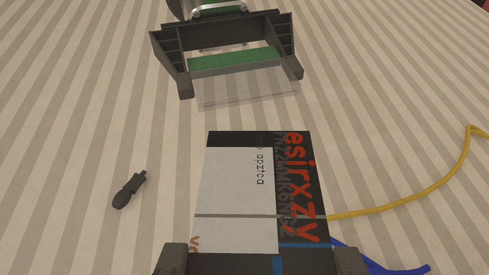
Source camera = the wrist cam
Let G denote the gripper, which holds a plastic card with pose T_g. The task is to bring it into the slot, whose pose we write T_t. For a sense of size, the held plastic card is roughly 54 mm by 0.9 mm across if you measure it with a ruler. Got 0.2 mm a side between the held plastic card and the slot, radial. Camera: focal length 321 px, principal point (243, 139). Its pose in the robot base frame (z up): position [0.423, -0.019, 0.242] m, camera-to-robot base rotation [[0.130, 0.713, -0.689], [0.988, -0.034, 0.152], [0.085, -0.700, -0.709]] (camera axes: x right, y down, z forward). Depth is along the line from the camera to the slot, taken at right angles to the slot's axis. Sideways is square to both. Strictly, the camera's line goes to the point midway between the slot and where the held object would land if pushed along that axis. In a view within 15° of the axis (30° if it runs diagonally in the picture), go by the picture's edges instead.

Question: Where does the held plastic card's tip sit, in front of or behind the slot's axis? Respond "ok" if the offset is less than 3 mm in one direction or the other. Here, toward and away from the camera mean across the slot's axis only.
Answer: behind

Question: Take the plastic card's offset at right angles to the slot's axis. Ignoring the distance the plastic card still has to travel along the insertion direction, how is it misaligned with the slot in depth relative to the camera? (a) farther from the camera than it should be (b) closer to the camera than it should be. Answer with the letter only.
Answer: a

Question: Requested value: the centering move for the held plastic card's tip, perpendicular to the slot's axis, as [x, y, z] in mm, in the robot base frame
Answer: [-0.8, -0.7, 9.2]

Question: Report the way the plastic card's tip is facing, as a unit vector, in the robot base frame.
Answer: [-0.98, 0.16, -0.06]

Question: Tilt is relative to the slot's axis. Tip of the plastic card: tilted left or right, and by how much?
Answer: Right by 15°

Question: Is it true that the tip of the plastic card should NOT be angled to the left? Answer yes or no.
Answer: no

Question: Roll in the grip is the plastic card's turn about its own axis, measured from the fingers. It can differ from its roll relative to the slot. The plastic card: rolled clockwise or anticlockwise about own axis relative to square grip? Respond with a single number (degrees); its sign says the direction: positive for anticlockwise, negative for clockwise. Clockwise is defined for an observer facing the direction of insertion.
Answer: 1

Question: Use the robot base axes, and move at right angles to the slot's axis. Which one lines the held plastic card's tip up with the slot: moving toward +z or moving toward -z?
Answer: +z

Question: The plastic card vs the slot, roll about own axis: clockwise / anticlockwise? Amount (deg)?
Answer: clockwise, 1°
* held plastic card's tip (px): (258, 131)
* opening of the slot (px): (250, 98)
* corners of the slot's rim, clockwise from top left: (204, 105), (294, 90), (294, 91), (204, 107)
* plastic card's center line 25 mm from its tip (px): (259, 164)
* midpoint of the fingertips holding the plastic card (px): (260, 252)
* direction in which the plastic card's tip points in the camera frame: [0.03, -0.66, 0.75]
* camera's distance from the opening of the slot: 18.1 cm
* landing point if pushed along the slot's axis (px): (250, 112)
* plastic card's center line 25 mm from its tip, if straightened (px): (273, 163)
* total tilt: 15°
